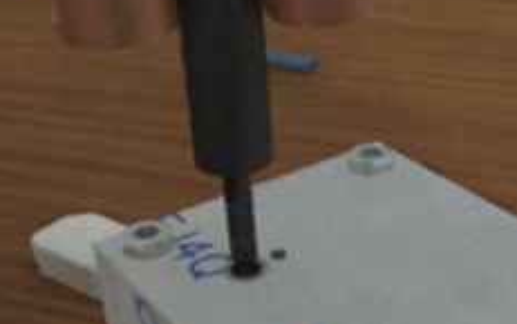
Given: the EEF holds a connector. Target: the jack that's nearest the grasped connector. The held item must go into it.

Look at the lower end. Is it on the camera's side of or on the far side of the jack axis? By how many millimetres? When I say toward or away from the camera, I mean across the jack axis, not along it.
Far side, 2.1 mm
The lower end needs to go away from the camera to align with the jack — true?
No
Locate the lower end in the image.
[244, 258]
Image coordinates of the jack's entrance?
[245, 268]
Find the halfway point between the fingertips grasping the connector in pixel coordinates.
[219, 7]
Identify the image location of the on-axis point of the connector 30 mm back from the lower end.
[221, 28]
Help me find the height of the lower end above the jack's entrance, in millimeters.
0.2 mm
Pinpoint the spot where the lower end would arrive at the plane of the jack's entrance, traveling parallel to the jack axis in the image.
[244, 259]
